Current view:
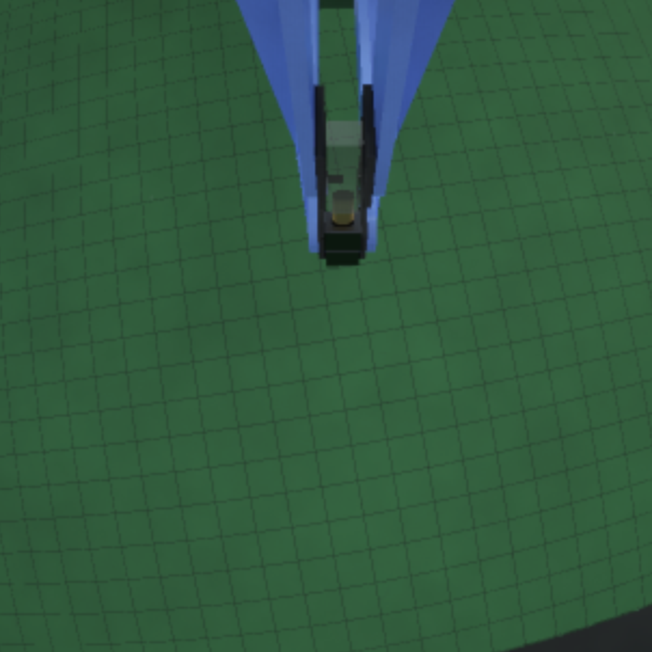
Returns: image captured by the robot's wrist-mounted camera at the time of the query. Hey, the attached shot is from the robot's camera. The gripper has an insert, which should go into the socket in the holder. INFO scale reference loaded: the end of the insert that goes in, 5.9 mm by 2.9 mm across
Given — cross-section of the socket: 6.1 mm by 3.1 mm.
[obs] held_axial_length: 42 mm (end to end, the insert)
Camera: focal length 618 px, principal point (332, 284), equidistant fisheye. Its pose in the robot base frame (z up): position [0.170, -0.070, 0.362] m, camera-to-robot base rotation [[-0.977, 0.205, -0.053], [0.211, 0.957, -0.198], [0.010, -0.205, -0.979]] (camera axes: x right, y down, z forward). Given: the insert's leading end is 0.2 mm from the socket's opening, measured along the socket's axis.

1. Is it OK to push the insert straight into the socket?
Yes. It's lined up and straight, so slide it straight in.
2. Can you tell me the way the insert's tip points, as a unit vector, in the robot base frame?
[0.02, 0.18, -0.98]
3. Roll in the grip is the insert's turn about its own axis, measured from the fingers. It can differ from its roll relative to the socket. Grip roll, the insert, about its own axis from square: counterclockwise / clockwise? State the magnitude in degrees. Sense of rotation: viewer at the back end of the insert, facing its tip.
Can't tell exactly from this view: probably between 15.0 degrees clockwise and 13.0 degrees counterclockwise. A closer look or another angle would help.
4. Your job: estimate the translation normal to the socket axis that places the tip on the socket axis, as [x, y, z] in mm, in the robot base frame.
[0.0, -0.1, 0.0]
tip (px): (342, 221)
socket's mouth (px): (342, 221)
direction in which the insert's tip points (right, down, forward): [0.01, 0.38, 0.93]
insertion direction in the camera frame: [0.01, 0.37, 0.93]
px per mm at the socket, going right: 3.5
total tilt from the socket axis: 0.3 degrees
